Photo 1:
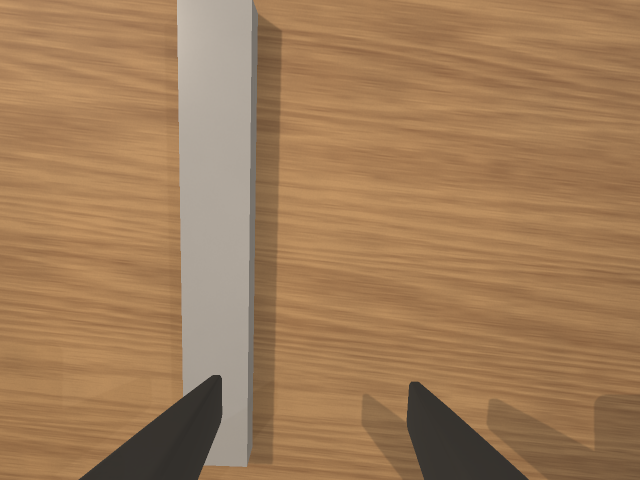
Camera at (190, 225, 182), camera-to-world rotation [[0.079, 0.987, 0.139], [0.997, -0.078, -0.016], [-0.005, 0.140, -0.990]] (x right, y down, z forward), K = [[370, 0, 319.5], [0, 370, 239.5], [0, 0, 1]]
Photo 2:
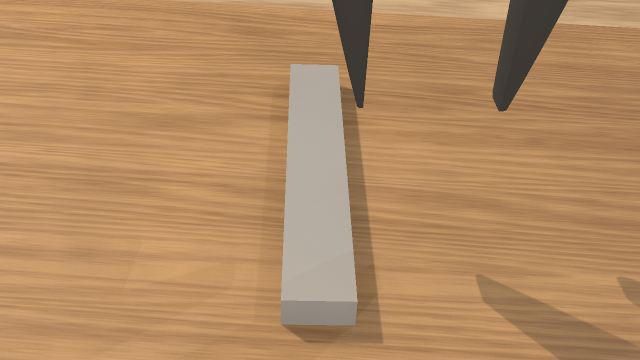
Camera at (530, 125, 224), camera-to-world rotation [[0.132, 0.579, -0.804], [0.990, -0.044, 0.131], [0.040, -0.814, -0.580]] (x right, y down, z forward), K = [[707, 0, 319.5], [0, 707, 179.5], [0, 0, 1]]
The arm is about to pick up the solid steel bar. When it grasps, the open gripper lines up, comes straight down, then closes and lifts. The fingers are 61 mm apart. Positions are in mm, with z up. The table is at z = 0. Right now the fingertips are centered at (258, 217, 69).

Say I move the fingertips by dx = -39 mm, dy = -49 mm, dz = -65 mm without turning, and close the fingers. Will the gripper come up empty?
No

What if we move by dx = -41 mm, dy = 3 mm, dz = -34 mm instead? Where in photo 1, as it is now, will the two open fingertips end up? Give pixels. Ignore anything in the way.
(239, 254) and (390, 259)

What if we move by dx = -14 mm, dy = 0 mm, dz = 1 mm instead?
(216, 358) and (406, 364)
